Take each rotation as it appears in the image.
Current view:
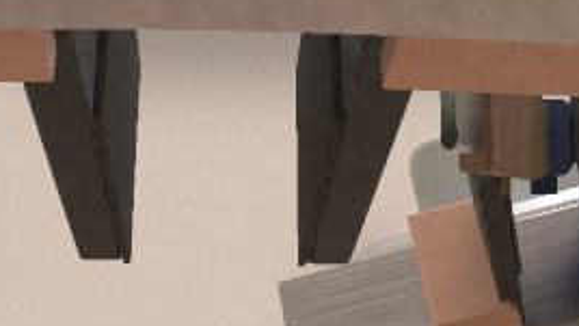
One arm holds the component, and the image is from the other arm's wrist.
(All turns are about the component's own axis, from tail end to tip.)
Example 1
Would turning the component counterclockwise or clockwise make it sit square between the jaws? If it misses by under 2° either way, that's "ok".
counterclockwise

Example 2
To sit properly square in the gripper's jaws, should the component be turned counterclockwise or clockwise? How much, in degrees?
counterclockwise, 15°
